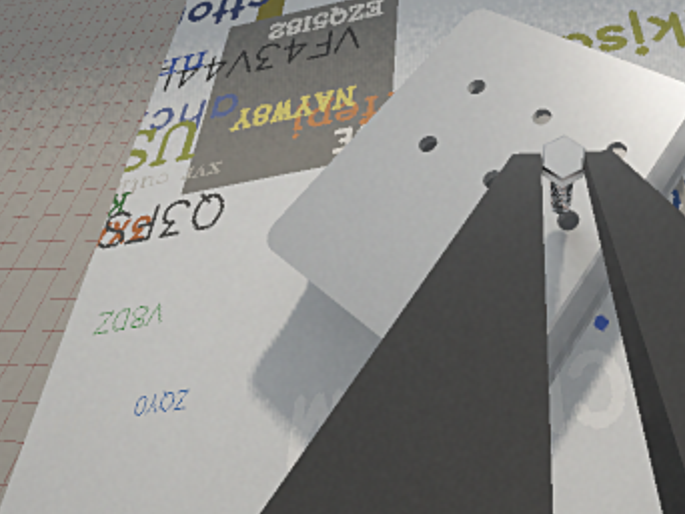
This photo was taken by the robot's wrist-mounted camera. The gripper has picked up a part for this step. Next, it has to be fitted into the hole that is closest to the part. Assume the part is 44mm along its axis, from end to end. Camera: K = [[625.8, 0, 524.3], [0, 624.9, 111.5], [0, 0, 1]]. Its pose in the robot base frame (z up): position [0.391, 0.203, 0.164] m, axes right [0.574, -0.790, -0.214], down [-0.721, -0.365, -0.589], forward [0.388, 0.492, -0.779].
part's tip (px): (560, 204)
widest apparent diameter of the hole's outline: 23 px
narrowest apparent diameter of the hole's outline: 20 px
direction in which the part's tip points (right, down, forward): [0.04, 0.37, 0.93]
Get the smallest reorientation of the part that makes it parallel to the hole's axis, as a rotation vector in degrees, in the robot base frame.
[-17, 7, 0]
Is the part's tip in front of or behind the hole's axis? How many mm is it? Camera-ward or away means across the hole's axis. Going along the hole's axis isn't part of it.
behind, 2.3 mm
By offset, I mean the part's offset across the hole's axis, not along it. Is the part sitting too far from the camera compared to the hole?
Yes
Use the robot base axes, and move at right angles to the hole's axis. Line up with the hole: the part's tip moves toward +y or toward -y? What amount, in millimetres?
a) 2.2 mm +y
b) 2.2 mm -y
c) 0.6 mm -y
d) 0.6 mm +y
b
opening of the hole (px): (568, 220)
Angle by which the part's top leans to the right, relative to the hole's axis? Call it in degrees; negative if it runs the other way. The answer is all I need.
5
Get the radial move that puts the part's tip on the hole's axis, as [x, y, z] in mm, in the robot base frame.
[-0.9, -2.2, 0.0]
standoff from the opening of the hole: 5.9 mm
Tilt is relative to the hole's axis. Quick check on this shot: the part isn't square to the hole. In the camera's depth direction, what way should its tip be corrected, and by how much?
Toward the camera, 17°
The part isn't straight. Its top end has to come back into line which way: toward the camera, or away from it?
away
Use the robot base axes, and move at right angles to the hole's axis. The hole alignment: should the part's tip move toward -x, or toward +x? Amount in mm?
-x, 0.9 mm
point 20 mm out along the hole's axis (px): (556, 185)
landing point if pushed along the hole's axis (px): (563, 214)
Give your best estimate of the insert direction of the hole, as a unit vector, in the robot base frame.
[0.00, 0.00, -1.00]
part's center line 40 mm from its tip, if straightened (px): (531, 123)
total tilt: 18 degrees
